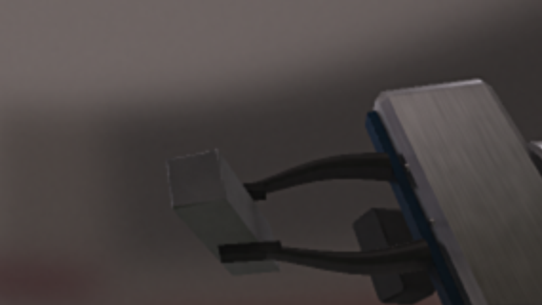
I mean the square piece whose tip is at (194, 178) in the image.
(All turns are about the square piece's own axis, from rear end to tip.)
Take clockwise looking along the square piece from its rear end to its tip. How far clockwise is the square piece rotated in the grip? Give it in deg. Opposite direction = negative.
-2
